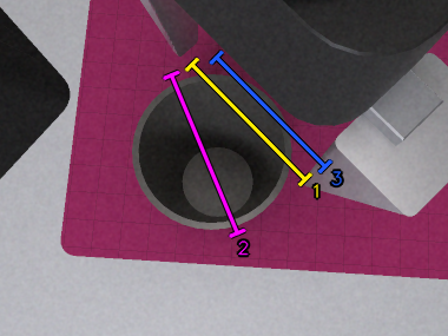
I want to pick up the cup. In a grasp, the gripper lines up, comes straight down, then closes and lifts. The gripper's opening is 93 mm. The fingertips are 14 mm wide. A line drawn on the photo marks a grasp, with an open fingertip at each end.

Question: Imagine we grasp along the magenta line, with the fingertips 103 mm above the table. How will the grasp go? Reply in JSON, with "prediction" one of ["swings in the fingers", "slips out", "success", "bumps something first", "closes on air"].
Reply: {"prediction": "closes on air"}
